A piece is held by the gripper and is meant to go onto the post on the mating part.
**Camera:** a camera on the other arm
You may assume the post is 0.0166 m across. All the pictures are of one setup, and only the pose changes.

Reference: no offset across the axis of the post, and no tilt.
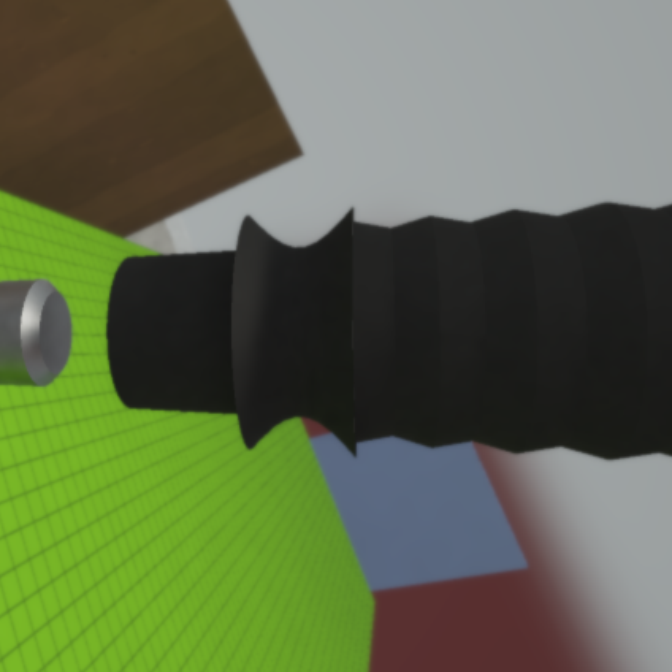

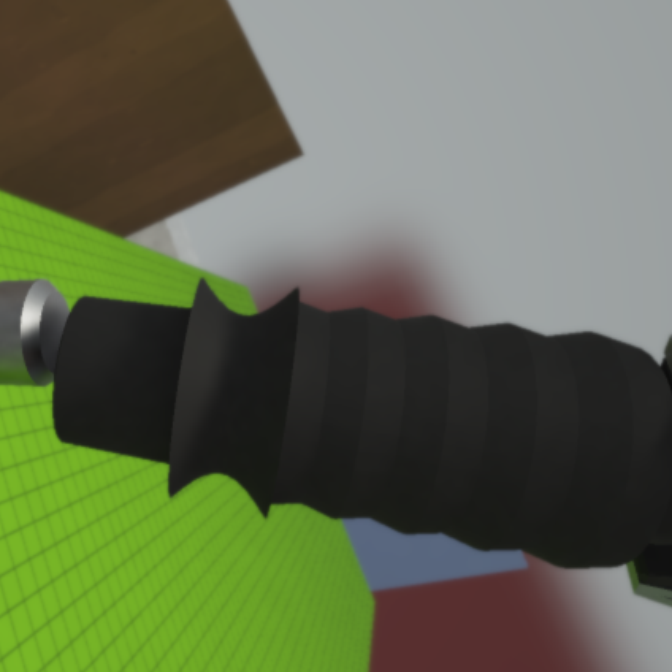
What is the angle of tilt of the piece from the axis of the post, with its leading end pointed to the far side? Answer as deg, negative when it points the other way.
-8.1

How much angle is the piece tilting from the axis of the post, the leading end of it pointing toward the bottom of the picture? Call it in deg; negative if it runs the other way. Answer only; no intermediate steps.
-7.7

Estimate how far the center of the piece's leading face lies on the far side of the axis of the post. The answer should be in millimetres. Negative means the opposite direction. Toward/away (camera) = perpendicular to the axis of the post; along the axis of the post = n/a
-1.7

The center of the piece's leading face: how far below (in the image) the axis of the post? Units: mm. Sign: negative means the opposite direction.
5.4

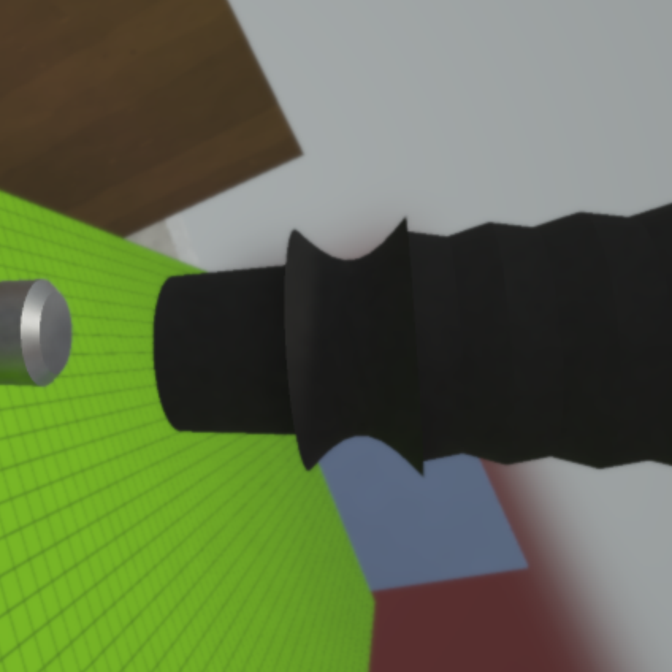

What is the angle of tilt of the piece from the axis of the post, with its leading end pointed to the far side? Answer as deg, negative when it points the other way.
2.5

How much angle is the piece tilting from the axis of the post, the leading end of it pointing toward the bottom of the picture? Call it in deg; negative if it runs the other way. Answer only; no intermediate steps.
2.7

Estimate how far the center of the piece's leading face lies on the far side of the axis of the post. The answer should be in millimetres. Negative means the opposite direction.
1.2

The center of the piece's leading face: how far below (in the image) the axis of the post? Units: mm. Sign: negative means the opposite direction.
2.9

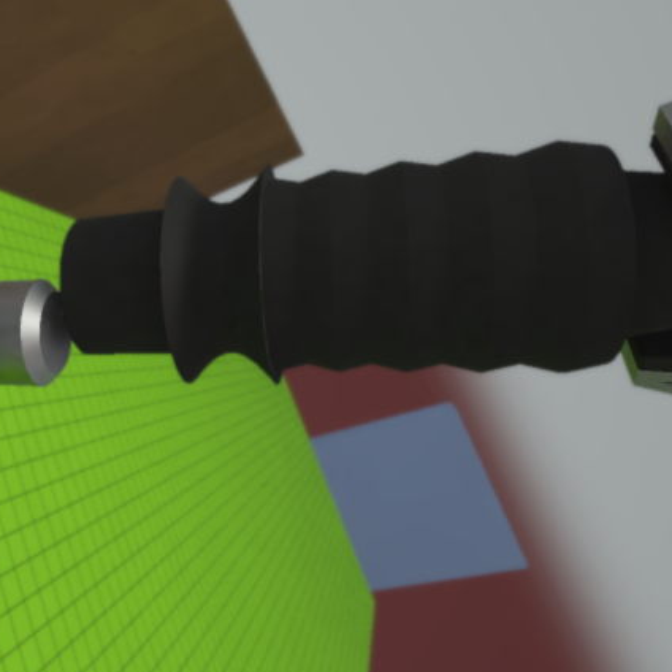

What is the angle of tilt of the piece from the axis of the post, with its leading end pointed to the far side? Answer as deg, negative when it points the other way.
0.1

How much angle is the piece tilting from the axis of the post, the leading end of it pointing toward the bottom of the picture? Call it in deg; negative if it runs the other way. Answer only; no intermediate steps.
1.2

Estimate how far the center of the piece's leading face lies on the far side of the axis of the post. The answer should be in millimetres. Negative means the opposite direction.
7.8

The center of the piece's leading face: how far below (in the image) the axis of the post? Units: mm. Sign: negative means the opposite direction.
-7.1

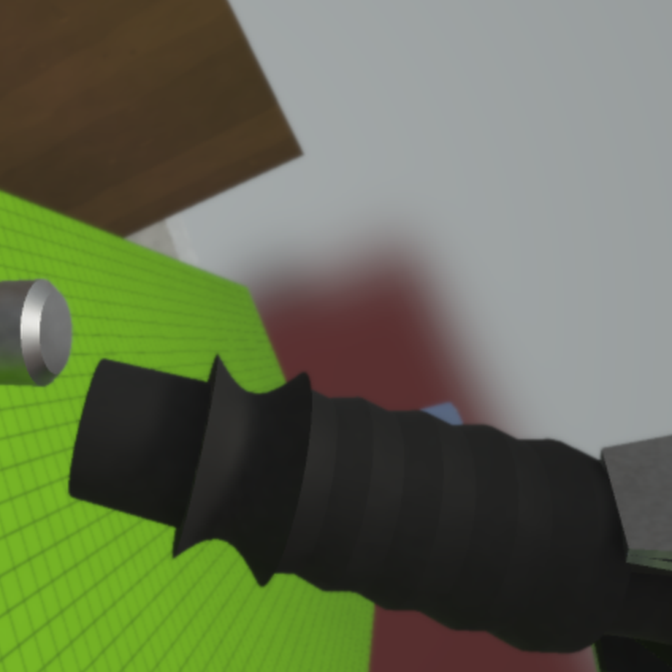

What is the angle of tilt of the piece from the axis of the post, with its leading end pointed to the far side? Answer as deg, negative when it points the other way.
-13.9

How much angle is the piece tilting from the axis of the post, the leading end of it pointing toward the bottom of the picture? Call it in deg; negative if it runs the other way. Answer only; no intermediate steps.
-11.5

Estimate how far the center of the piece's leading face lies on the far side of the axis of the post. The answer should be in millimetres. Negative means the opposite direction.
4.5

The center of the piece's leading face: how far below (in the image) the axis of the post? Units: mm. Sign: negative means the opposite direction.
14.2

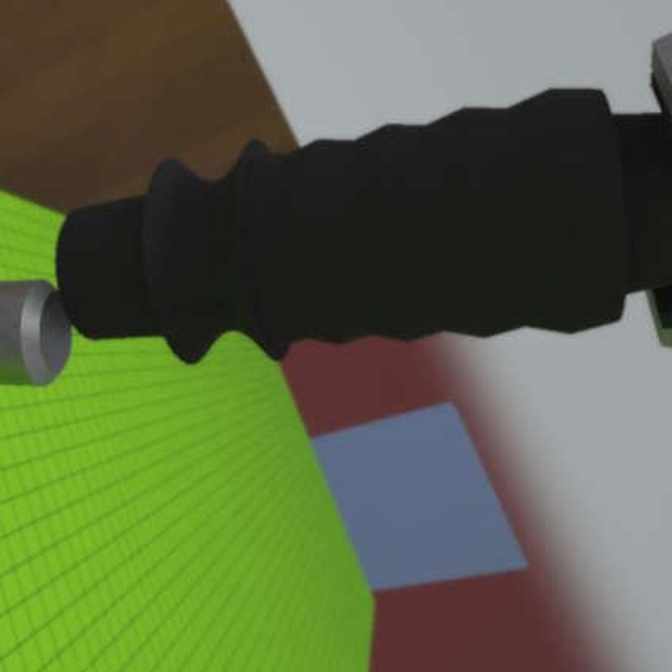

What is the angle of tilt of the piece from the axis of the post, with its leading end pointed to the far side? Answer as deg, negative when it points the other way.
7.3

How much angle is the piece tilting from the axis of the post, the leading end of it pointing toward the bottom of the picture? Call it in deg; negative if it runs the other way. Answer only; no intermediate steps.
3.8

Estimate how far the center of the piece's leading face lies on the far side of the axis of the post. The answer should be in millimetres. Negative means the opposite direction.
9.9

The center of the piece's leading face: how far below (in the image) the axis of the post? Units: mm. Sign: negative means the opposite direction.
-9.1

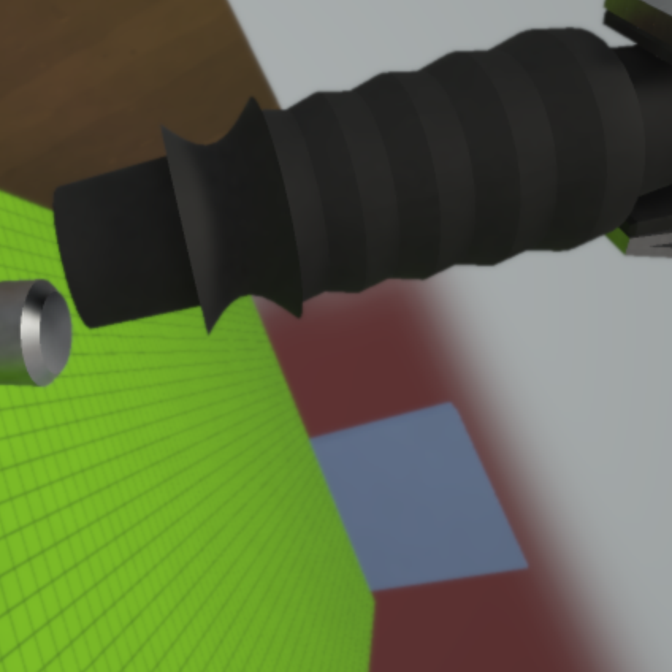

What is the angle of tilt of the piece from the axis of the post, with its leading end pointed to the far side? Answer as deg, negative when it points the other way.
-11.4

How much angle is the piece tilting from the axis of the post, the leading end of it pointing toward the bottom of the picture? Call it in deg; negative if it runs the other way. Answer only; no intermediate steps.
10.9

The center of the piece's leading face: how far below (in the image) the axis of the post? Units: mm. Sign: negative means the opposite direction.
-11.1

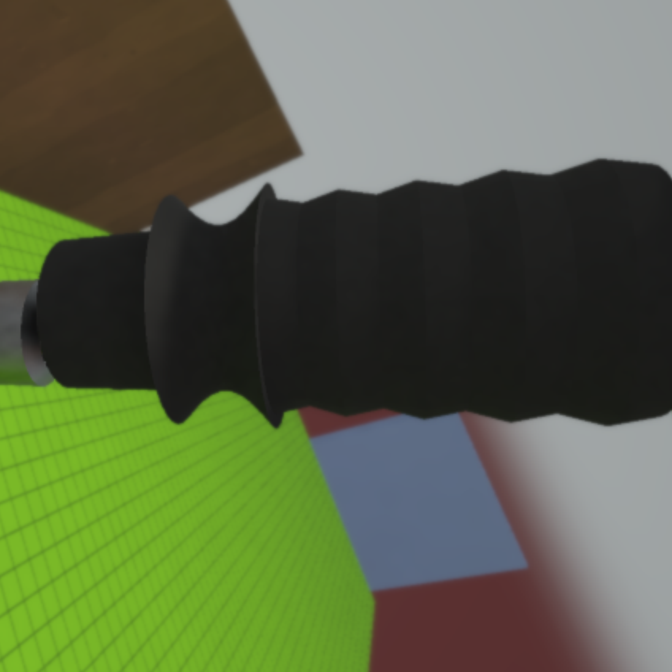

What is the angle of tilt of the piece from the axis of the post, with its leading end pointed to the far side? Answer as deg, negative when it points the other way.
1.1

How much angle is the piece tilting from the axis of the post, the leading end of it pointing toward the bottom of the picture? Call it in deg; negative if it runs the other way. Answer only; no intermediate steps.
1.1

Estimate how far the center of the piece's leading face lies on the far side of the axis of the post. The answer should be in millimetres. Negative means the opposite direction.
-2.4

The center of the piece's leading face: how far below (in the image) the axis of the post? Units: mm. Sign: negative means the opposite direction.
-2.8
